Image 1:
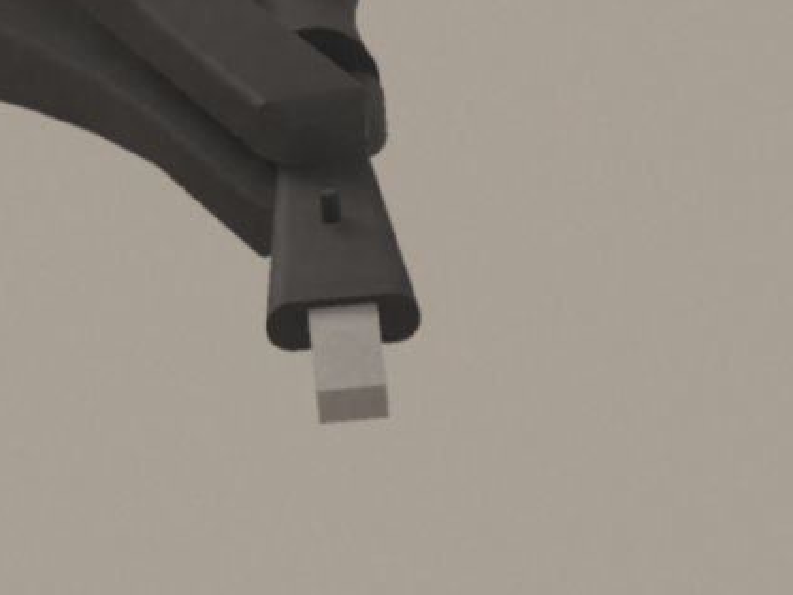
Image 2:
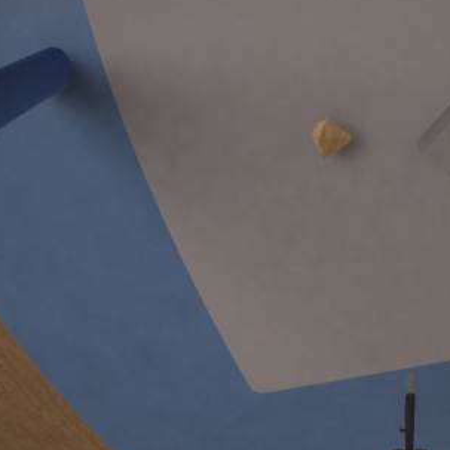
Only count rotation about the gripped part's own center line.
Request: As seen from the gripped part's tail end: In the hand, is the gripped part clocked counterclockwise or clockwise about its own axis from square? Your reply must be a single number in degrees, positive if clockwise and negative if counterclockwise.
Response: 5.8
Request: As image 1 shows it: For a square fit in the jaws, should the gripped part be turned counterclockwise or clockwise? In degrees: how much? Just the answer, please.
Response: 5.8° clockwise
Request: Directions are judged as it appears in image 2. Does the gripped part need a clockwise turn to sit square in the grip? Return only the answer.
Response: no
